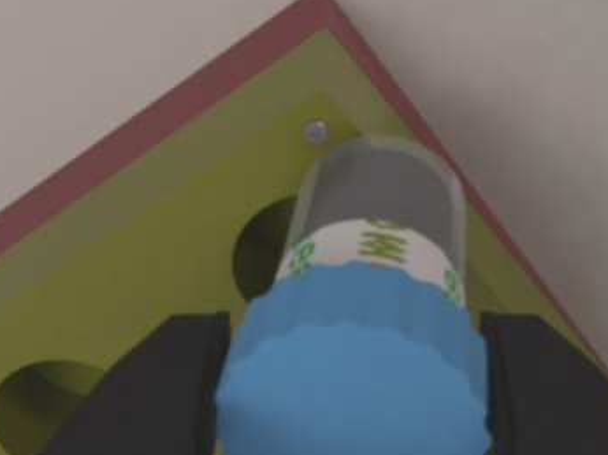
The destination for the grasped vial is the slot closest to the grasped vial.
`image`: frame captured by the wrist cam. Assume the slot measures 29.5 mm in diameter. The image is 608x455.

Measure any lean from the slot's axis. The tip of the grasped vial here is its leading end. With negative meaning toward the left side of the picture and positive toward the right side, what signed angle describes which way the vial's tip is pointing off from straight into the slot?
+5.4°
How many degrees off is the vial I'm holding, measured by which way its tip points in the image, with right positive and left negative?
5.4°
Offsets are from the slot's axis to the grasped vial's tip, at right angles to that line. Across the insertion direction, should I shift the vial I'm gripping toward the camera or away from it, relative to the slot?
I should shift it away from the camera.
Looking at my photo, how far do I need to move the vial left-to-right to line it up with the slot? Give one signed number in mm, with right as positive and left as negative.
-11.0 mm
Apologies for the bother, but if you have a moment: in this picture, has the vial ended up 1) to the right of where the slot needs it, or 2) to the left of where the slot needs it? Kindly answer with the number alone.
1
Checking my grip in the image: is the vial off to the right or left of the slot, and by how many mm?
Right, 11.0 mm
